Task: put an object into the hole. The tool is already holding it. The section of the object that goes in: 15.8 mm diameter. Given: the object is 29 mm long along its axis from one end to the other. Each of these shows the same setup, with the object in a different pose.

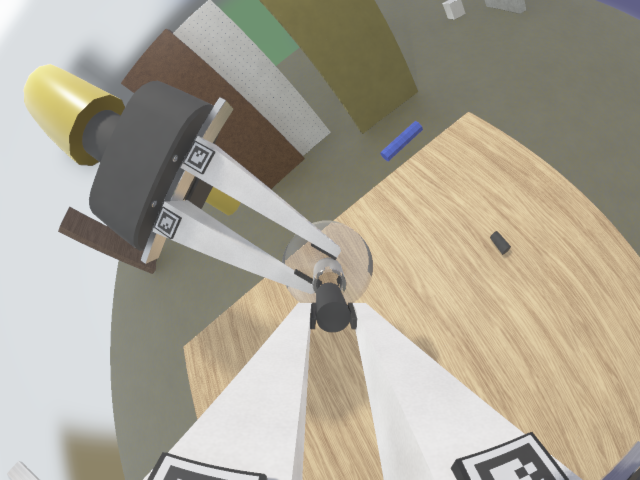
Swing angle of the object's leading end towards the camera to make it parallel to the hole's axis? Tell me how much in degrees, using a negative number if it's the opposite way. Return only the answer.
-3
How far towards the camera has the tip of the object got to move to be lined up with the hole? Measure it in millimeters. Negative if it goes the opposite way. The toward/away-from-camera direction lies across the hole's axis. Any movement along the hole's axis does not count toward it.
+3
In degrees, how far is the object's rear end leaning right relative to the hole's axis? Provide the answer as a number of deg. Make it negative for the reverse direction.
+2
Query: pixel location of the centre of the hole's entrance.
[329, 284]
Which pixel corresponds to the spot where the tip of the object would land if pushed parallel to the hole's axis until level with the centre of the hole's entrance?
[328, 290]
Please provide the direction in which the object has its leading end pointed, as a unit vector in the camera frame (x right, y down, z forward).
[-0.04, -0.22, 0.98]
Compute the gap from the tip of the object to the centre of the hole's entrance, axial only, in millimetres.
7 mm

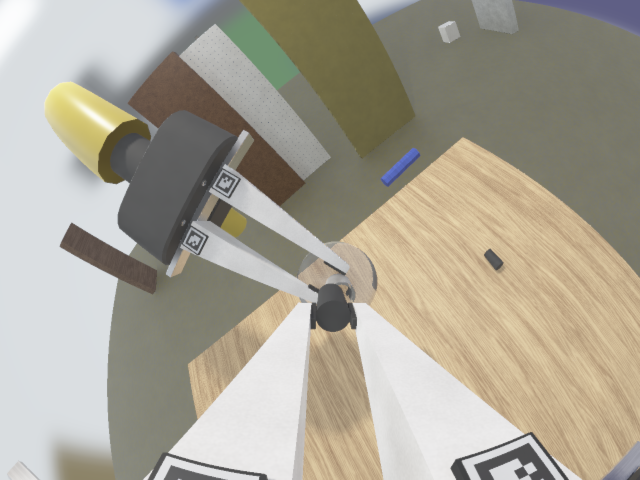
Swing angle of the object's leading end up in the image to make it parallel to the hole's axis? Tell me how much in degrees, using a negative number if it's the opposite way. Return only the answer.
-5
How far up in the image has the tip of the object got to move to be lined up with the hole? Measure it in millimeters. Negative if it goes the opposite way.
-9
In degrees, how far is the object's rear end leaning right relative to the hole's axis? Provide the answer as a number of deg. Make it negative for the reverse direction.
0
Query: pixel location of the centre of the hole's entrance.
[341, 296]
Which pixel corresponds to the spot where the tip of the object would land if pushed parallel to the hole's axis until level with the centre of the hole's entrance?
[328, 284]
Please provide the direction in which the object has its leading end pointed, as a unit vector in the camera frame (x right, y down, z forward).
[0.01, -0.18, 0.98]
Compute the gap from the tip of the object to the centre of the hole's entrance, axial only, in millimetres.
29 mm

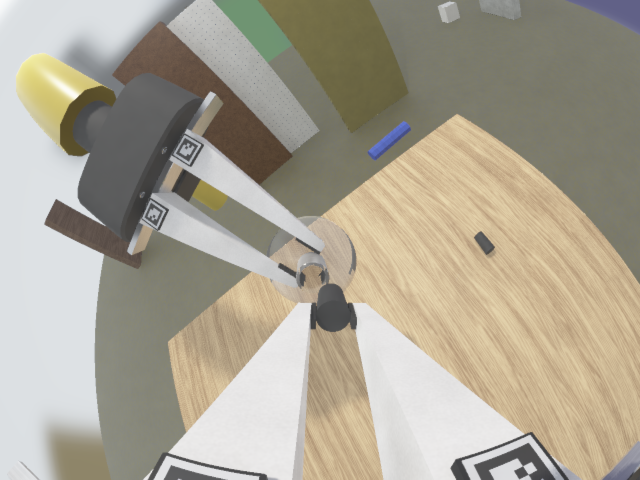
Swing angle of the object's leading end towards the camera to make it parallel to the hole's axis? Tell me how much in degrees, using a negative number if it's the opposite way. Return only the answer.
+1
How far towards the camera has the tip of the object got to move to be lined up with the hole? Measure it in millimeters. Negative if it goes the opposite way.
+9
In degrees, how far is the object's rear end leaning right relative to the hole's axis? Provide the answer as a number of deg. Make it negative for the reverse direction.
-3
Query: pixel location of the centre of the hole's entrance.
[312, 278]
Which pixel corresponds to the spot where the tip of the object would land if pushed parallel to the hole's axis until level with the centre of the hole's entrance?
[329, 288]
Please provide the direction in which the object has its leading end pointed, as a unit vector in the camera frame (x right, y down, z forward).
[0.01, -0.18, 0.98]
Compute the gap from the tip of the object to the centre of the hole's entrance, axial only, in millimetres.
11 mm

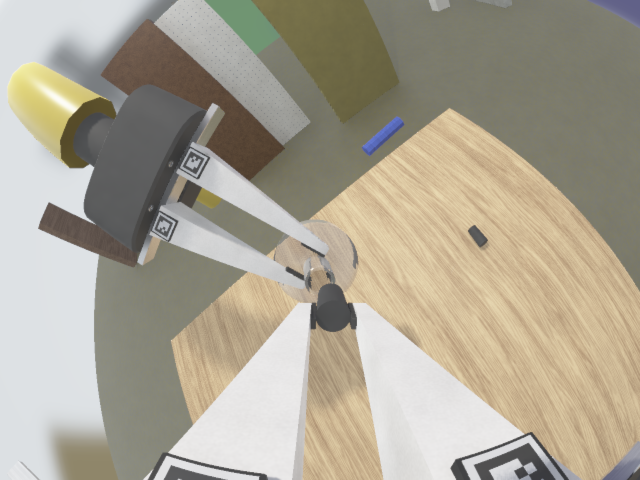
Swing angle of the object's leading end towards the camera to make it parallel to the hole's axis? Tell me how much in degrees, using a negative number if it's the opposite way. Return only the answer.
+4
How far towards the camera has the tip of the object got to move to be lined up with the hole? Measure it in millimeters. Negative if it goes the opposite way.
+1
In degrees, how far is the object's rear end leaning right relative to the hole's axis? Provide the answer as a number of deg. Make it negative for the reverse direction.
-4
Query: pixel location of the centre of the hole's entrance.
[320, 281]
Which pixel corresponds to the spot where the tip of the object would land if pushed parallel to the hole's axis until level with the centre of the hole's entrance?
[326, 281]
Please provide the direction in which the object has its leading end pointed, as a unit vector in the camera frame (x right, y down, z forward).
[0.01, -0.18, 0.98]
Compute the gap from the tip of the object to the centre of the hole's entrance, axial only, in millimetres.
23 mm

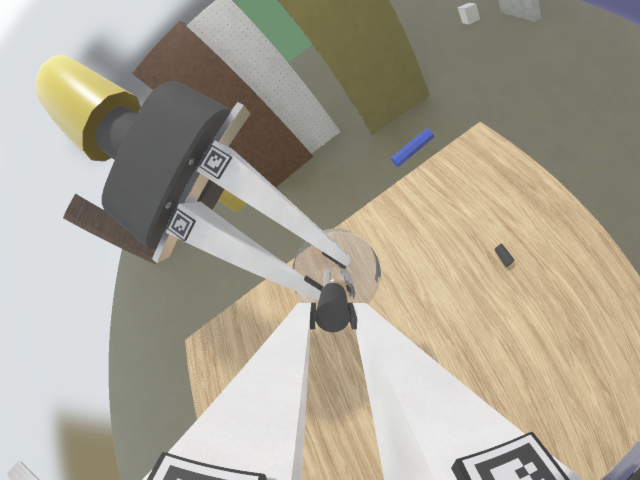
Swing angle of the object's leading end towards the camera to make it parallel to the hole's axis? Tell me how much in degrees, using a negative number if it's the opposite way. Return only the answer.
-1
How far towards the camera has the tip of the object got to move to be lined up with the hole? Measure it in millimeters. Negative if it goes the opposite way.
-4
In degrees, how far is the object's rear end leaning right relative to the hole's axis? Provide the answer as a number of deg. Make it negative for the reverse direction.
-2
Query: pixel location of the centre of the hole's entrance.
[339, 294]
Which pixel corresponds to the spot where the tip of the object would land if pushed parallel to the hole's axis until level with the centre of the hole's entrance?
[332, 288]
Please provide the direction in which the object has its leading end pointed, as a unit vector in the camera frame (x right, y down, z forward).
[0.07, -0.20, 0.98]
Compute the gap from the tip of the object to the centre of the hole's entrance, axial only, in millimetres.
11 mm

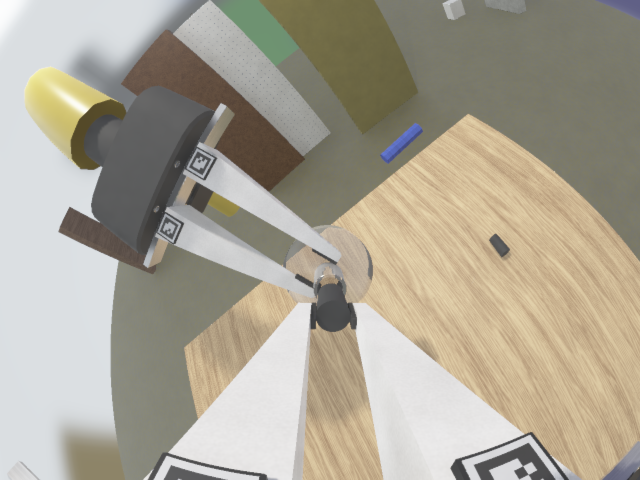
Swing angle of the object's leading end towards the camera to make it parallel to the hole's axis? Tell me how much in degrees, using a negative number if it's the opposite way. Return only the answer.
0
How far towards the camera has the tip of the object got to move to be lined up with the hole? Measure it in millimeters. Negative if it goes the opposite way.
0
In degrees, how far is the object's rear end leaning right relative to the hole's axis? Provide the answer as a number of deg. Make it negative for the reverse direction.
0
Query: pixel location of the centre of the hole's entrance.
[330, 289]
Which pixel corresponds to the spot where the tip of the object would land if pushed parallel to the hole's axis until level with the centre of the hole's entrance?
[330, 289]
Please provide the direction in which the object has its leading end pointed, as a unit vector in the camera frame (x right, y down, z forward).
[0.01, -0.18, 0.98]
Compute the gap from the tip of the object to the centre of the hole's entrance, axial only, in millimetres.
9 mm

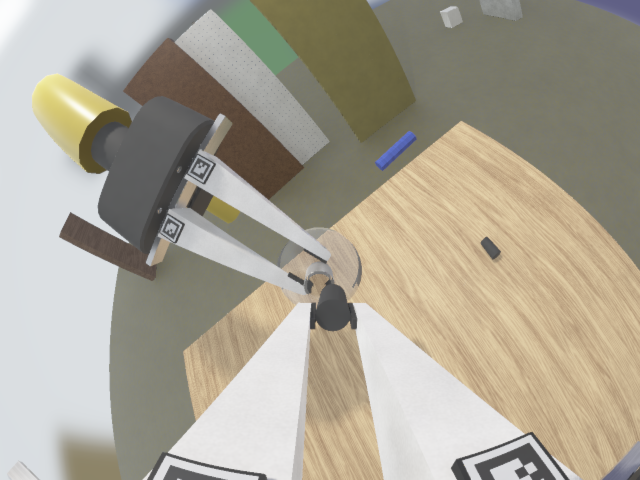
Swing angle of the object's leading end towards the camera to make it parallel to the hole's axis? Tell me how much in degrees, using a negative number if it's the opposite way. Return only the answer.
0
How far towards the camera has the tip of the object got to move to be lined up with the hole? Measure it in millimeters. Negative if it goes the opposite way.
+1
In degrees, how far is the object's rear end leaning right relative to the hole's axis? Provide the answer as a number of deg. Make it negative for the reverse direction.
-3
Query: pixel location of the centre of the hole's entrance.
[319, 285]
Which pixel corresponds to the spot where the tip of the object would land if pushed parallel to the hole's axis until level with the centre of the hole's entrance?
[331, 285]
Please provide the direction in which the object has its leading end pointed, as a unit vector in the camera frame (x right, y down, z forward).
[0.06, -0.14, 0.99]
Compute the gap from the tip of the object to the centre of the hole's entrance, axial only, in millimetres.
21 mm

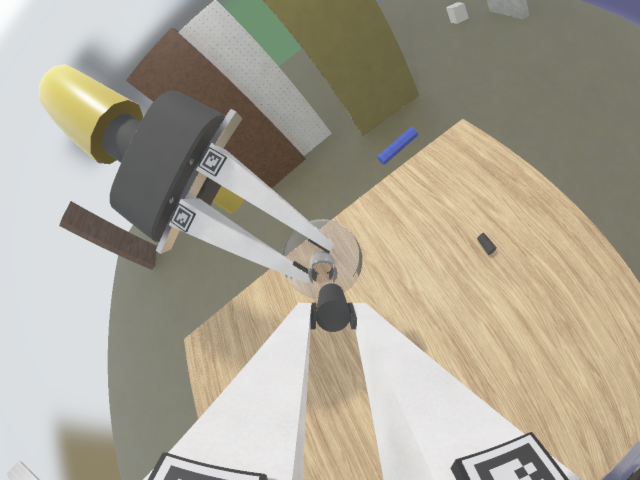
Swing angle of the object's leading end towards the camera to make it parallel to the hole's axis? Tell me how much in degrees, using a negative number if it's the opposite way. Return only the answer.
0
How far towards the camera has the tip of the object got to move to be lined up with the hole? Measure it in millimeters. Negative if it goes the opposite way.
+3
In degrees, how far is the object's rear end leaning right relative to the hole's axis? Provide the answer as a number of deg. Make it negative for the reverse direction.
-1
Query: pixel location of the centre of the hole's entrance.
[322, 273]
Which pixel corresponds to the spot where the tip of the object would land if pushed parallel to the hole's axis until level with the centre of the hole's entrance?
[329, 277]
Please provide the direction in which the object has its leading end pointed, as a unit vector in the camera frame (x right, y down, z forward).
[0.02, -0.18, 0.98]
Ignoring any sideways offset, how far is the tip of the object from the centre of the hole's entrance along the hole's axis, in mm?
Can't tell exactly at this size: probably 27 to 46 mm. A closer look would help.
